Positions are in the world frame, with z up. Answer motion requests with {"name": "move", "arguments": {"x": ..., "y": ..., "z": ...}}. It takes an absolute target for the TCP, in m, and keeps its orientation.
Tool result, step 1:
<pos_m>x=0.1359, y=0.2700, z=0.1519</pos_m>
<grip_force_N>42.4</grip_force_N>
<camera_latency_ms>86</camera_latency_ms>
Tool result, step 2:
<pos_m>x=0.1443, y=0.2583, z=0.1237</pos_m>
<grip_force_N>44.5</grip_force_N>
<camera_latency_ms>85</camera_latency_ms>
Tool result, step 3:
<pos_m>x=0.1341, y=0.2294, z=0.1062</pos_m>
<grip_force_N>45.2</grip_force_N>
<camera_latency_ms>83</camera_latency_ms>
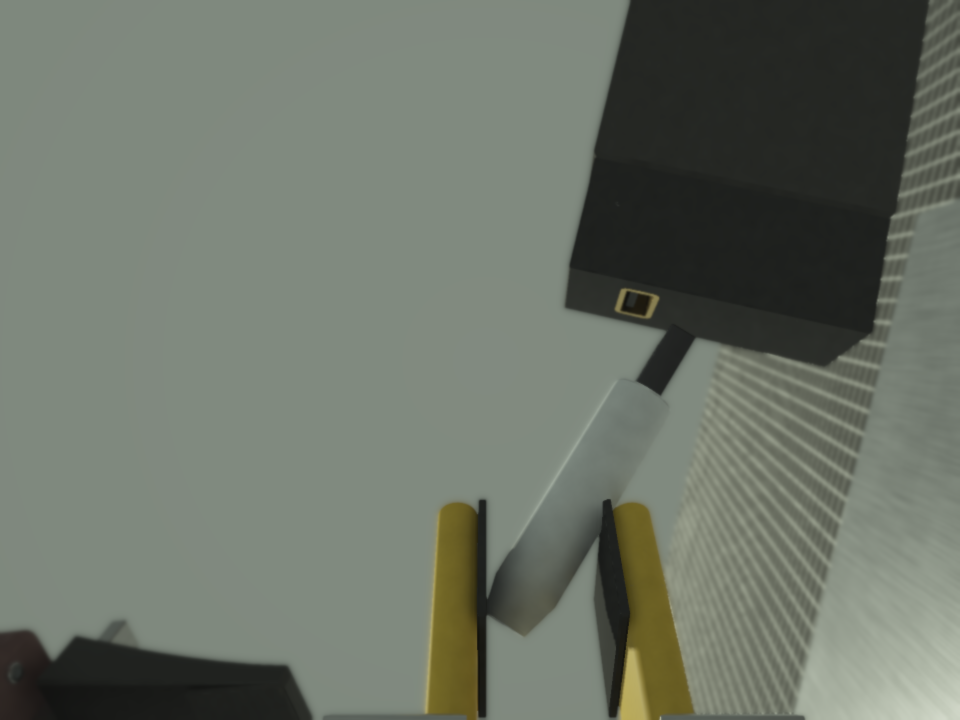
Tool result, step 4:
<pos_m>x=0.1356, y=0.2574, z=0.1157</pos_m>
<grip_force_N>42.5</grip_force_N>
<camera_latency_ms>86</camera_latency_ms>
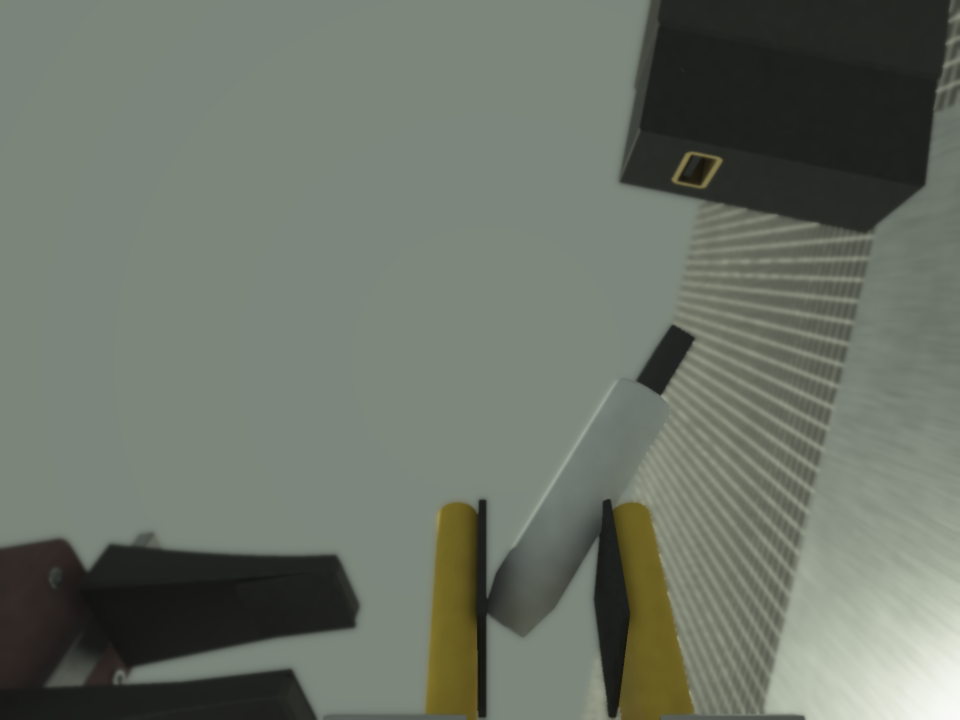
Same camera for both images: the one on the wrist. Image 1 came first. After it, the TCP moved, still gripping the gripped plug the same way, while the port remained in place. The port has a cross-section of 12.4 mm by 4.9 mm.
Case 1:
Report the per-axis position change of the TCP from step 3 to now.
x=0.0015, y=0.0280, z=0.0095

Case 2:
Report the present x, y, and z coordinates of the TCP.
x=0.1356, y=0.2574, z=0.1157

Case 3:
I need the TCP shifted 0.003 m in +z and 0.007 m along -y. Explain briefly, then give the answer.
Now at x=0.1356, y=0.2574, z=0.1157
Move by x=0.0000, y=-0.0070, z=0.0030
x: 0.1356 + 0.0000 = 0.1356
y: 0.2574 - 0.0070 = 0.2504
z: 0.1157 + 0.0030 = 0.1187
Answer: {"name": "move", "arguments": {"x": 0.1356, "y": 0.2504, "z": 0.1187}}
